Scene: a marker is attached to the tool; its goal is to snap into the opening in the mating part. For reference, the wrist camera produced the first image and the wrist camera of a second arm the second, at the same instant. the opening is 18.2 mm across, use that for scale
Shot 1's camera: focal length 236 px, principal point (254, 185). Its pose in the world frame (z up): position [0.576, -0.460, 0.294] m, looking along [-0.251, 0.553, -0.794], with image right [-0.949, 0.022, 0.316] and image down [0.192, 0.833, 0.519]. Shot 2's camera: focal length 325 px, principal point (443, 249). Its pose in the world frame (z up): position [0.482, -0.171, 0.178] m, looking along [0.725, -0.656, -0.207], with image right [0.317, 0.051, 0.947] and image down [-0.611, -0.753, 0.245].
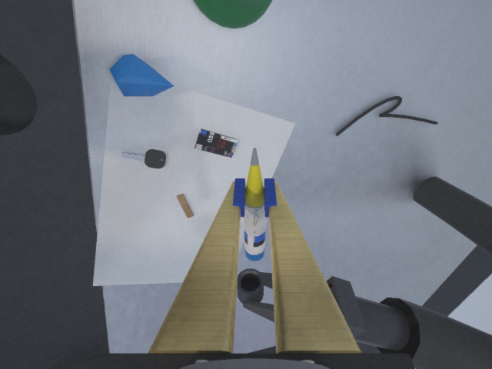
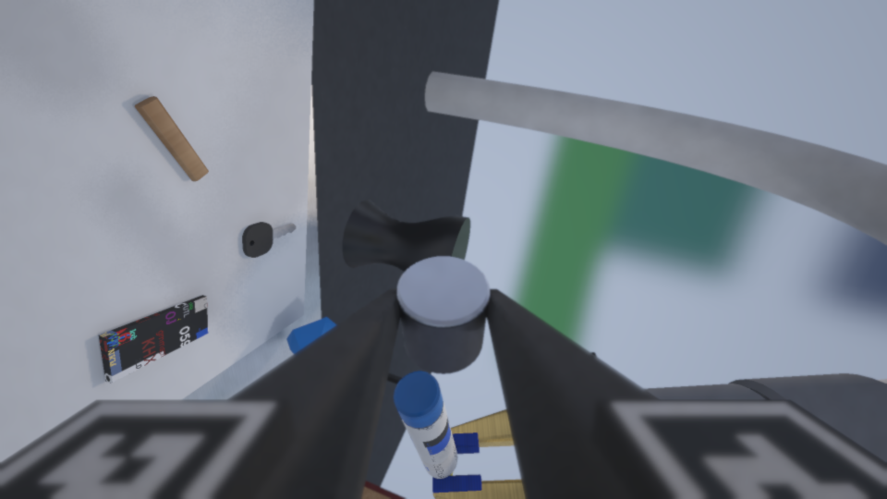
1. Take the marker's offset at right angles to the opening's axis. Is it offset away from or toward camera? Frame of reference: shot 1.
Away
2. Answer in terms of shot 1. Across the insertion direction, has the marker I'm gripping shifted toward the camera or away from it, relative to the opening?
It has shifted away from the camera.
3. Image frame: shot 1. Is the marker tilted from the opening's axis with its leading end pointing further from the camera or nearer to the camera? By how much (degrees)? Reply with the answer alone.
further, 7.0°
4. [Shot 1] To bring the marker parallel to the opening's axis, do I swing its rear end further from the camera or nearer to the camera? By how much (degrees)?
further, 7.0°
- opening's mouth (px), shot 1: (250, 280)
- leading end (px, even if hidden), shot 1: (254, 252)
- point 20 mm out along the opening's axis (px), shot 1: (249, 267)
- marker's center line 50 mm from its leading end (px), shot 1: (254, 217)
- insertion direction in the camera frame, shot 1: [0.01, 0.80, 0.60]
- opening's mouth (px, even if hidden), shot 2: (443, 337)
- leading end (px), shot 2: (416, 391)
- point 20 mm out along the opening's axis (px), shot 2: (443, 369)
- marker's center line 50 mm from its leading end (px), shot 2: (435, 442)
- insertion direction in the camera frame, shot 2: [0.00, -0.76, -0.64]
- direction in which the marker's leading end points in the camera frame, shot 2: [-0.12, -0.76, -0.64]
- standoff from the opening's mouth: 28.1 mm
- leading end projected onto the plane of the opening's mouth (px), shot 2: (411, 349)
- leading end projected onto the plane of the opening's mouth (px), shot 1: (254, 271)
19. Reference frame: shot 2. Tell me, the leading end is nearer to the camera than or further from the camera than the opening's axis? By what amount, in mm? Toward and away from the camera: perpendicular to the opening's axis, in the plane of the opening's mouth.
nearer, 3.6 mm
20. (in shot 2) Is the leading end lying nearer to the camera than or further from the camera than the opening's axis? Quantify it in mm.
nearer, 3.6 mm
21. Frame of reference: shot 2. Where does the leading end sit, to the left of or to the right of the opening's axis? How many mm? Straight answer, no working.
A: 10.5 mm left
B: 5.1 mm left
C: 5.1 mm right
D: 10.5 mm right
A
